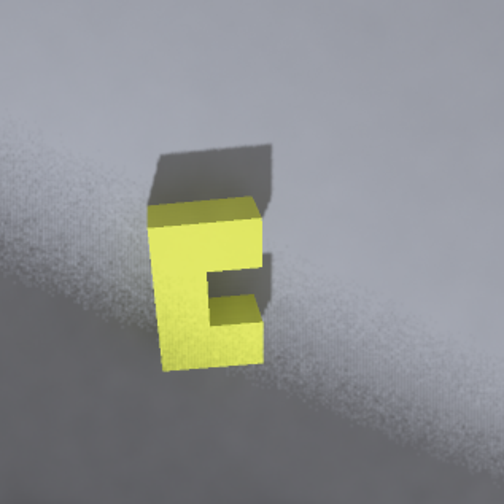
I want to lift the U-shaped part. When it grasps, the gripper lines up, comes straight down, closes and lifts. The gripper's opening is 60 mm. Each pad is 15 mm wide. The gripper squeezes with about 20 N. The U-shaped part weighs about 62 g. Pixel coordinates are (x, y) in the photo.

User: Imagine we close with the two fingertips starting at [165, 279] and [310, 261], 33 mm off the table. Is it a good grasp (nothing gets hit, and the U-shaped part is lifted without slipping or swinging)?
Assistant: No.
